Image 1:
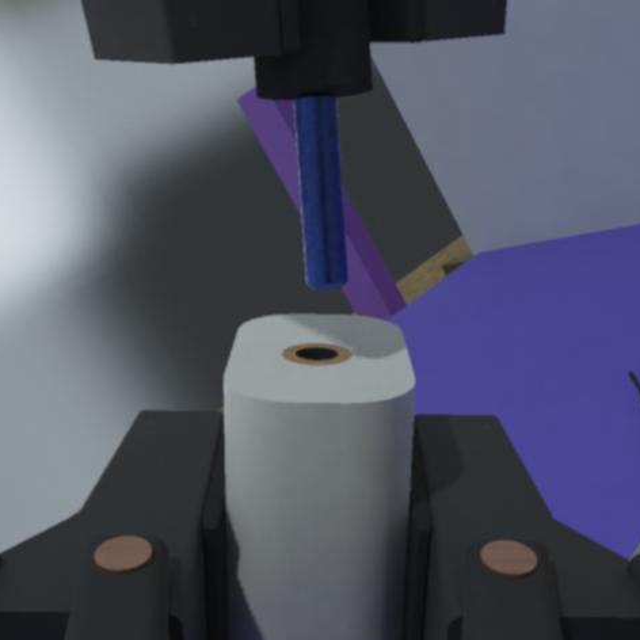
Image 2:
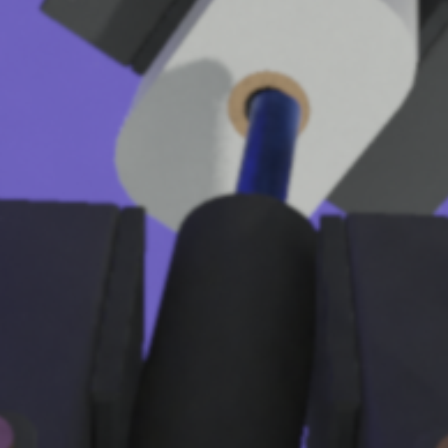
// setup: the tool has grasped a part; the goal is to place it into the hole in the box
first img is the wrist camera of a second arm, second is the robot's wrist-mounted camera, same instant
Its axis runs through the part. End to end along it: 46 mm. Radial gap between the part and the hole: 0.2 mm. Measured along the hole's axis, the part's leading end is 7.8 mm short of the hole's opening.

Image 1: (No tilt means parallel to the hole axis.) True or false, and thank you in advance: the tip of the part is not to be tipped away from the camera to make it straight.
False
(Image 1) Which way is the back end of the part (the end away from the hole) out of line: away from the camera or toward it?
Away from the camera
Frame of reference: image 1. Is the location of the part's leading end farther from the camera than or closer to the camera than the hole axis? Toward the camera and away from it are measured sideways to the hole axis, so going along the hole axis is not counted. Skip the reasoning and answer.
Closer
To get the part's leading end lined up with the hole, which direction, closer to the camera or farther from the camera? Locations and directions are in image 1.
Farther
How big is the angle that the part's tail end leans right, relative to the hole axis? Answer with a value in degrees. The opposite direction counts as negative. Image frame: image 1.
-5
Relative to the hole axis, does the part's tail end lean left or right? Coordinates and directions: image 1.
Left
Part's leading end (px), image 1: (327, 288)
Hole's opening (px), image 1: (317, 354)
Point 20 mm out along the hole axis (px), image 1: (320, 152)
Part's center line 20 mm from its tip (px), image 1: (313, 70)
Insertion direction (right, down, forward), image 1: [-0.02, 0.95, 0.30]
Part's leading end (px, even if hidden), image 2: (277, 107)
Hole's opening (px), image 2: (268, 109)
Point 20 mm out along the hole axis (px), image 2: (244, 220)
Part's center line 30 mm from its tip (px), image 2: (227, 373)
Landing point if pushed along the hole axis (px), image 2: (285, 69)
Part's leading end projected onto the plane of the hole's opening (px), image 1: (326, 366)
